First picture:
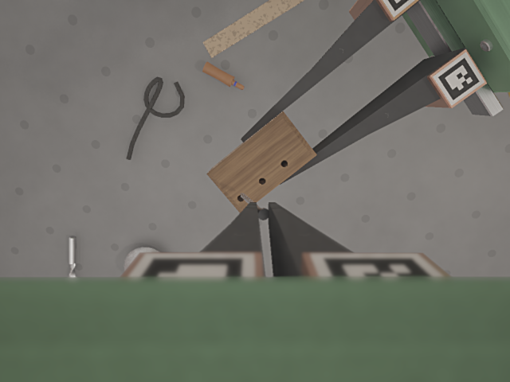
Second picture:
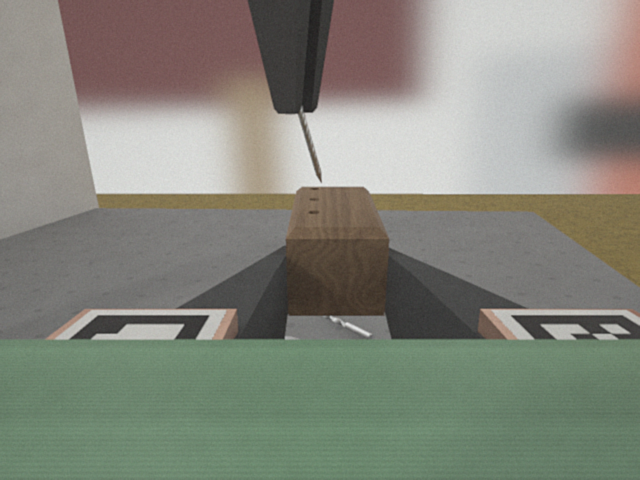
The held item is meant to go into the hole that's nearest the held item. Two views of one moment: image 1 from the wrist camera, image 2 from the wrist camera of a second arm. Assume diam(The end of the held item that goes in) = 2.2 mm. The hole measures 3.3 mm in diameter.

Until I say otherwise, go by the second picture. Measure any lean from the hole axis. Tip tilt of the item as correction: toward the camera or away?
As correction, the tip should be tilted 13° toward the camera.
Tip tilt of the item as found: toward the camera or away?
As found, the tip is tilted 13° away from the camera.
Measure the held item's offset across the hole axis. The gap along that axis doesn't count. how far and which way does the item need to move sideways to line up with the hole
2.2 mm left
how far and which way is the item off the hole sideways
2.2 mm right
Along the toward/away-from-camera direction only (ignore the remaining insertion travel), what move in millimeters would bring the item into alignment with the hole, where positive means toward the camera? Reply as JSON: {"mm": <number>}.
{"mm": -2.0}
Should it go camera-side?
No.
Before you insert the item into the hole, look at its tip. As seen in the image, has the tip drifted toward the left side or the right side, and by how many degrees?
The right side, 15 degrees
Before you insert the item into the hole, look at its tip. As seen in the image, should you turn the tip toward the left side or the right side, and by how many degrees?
The left side, 15 degrees
